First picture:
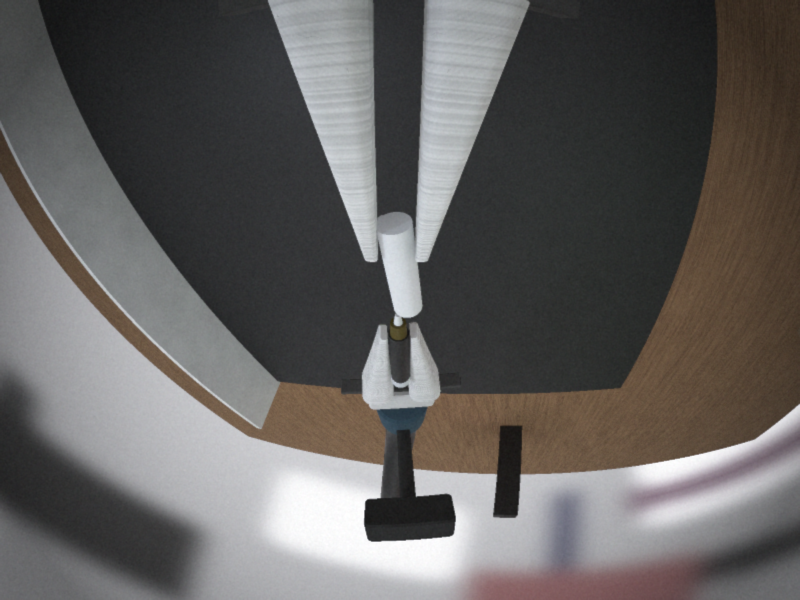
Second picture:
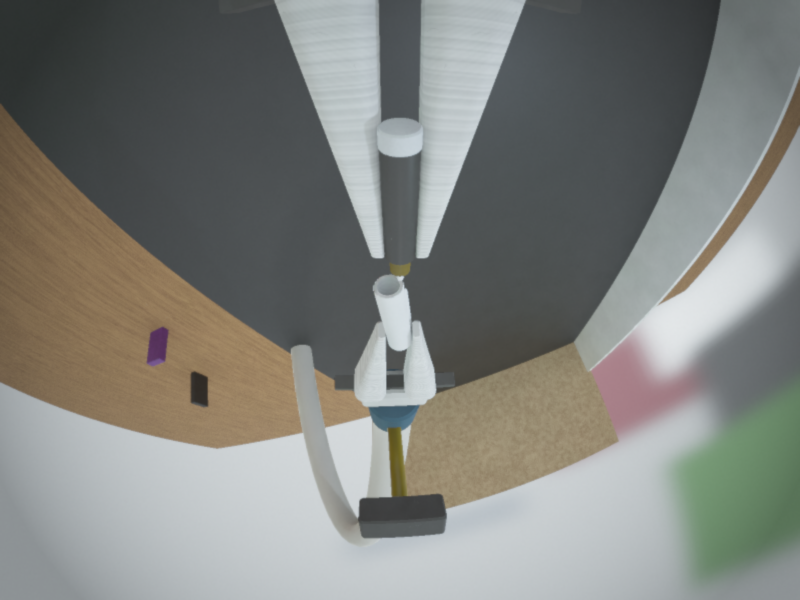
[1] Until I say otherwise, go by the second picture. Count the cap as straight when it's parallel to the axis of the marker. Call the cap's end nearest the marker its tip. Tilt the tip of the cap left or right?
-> Right
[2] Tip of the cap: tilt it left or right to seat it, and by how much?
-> Right by 6°
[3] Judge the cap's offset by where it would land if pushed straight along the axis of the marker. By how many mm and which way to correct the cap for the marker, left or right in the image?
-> 5.2 mm right
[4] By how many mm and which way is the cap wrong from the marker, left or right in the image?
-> 5.2 mm left
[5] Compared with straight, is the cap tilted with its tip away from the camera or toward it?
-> It's tilted with its tip away from the camera.
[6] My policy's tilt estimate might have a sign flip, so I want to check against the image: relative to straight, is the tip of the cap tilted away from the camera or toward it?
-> The tip is tilted away from the camera.
